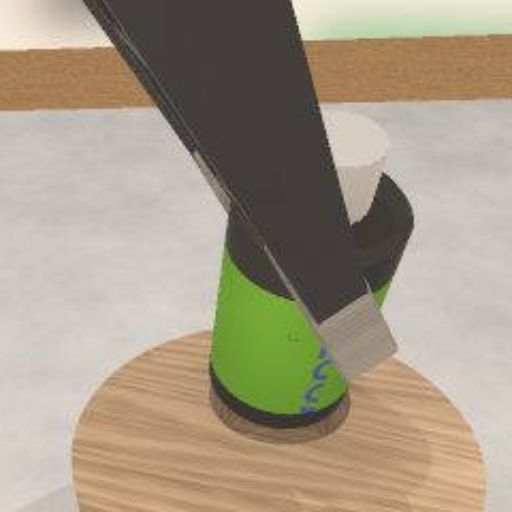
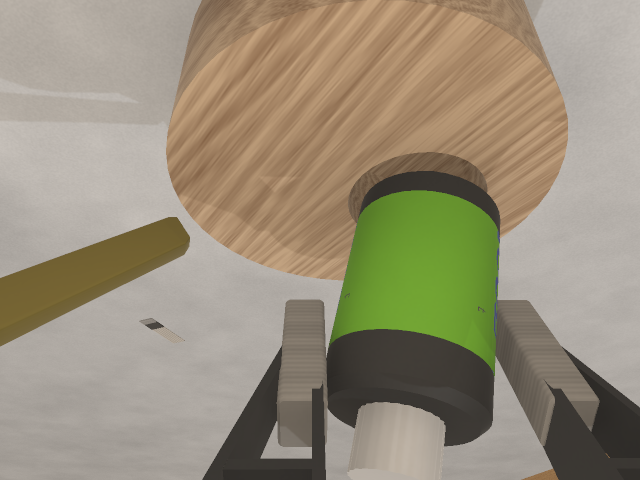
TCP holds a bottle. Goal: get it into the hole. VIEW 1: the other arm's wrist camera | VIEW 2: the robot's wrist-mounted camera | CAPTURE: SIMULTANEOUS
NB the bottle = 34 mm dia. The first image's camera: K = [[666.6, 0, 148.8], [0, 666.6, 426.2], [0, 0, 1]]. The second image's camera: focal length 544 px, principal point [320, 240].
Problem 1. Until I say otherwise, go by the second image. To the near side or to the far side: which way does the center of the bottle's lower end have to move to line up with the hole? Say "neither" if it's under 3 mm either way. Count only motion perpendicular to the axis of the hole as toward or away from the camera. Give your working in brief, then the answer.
The second image: leading end at [429, 212], hole at [416, 201]
The first image: leading end at [276, 377], hole at [278, 395]
Let g be the gap along the axis, d the offset away from the second image's camera, and s the offset to the right in the second image
s ≈ 2.6 mm
In the second image it looks 3.4 mm out along the axis: 0.78 g + 0.63 d - 0.01 s = 3.4
In the first image it looks -1.1 mm across the axis (right is positive): 0.76 d - 0.65 s = -1.1
Solving: g = 3.8 mm, d = 0.8 mm
So: neither
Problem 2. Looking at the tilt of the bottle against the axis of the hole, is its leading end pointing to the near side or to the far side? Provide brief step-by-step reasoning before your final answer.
If it were straight, the bottle would be seen about 53° from end-on
It's seen about 50° from end-on
Its back end leans 53 - 50 = 3° to the near side, so its leading end points to the far side
So: far side
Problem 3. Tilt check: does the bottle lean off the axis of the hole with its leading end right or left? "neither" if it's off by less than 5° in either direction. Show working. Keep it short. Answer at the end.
Leading end at [429, 212]
50 mm back along its center line: [403, 405]
If it were straight, that would be at [460, 411]
The difference has a component of 55.3 px left
At about 5.12 px/mm, that's 55.3 / 5.12 = 10.8 mm
Its back end leans asin(10.8 / 50) = 12° that way, so its leading end points right
So: right
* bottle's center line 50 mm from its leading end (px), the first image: [320, 210]
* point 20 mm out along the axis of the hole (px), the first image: [286, 329]
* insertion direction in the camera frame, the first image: [0.05, 0.73, 0.68]
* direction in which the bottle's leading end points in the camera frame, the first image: [-0.01, 0.57, 0.82]
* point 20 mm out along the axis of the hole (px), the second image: [426, 267]
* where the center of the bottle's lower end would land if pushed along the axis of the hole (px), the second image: [427, 201]
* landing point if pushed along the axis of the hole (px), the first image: [275, 389]
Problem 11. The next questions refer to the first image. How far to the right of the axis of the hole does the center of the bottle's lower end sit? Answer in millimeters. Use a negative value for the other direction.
-1.1
